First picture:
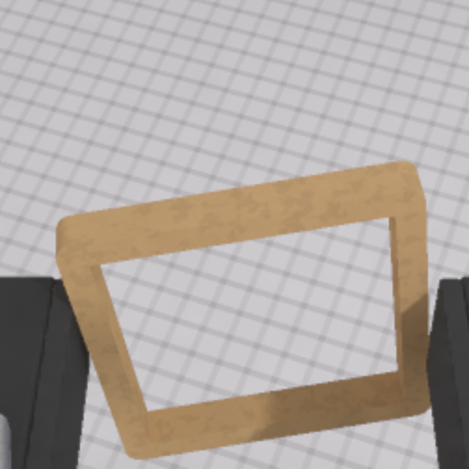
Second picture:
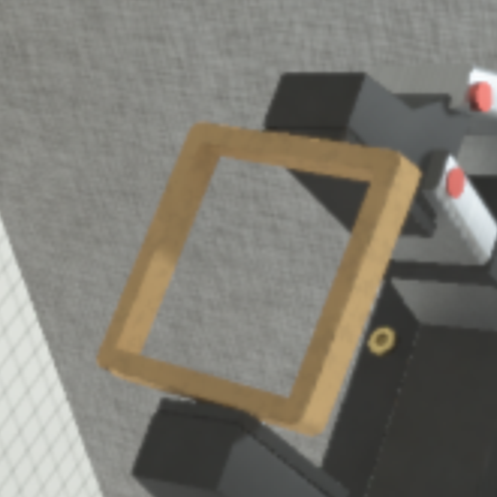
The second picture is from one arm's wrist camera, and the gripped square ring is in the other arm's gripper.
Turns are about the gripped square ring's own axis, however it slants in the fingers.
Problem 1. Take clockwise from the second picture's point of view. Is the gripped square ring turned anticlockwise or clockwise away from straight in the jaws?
Clockwise
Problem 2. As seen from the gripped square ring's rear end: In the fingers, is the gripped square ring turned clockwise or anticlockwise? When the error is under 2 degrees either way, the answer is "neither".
Anticlockwise
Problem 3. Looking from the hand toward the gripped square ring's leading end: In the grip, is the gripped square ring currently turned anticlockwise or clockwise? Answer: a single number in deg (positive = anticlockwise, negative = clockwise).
+7
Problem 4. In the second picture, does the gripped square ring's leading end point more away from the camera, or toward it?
Toward
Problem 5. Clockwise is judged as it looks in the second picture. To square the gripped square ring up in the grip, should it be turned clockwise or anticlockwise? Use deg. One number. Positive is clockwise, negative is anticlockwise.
-7
